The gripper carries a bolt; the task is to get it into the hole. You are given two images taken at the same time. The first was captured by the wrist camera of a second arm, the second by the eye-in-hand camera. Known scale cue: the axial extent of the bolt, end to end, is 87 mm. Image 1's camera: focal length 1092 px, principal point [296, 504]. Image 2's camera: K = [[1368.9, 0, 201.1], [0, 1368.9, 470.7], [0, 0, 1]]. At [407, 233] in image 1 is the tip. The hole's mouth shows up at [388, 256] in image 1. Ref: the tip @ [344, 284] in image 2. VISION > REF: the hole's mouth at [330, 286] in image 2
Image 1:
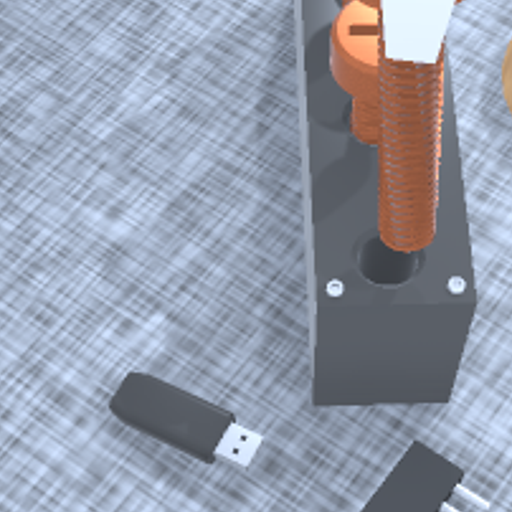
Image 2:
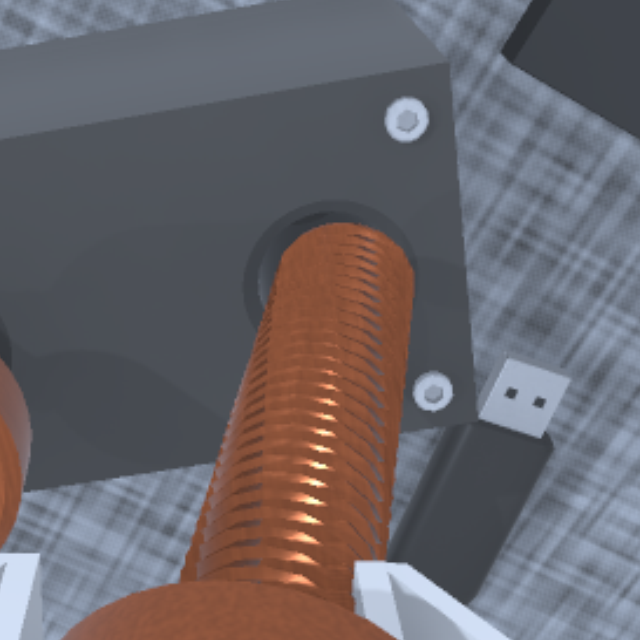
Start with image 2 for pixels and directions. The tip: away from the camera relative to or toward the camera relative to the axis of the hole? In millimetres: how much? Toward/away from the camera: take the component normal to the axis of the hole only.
toward, 4 mm

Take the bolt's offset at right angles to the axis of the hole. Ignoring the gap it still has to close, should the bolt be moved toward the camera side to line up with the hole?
No

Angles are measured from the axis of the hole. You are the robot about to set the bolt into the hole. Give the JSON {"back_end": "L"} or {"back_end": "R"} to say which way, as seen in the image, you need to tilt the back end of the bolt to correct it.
{"back_end": "R"}

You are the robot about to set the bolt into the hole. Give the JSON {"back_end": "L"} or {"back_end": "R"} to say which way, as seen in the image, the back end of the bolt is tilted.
{"back_end": "L"}

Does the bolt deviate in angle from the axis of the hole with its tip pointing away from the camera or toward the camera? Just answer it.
toward

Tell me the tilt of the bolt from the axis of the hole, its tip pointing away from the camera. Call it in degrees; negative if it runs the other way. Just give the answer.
-1.8

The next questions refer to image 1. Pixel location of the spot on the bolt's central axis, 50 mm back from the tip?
[410, 74]

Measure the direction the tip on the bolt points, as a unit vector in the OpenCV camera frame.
[0.07, 0.56, 0.82]

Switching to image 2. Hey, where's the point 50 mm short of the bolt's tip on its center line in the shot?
[290, 544]

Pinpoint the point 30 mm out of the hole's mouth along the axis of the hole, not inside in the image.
[360, 387]

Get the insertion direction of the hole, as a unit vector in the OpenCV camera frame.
[-0.02, -0.46, 0.89]

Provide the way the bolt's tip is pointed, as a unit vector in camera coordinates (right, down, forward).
[0.18, -0.54, 0.82]

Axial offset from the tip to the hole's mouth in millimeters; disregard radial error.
12 mm

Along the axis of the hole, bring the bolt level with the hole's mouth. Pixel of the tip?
[333, 251]

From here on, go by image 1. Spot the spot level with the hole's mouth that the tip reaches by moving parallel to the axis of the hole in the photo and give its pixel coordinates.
[403, 258]

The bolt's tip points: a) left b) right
b

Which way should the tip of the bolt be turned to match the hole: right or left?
Left

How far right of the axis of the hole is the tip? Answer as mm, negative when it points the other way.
4

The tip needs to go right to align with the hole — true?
no
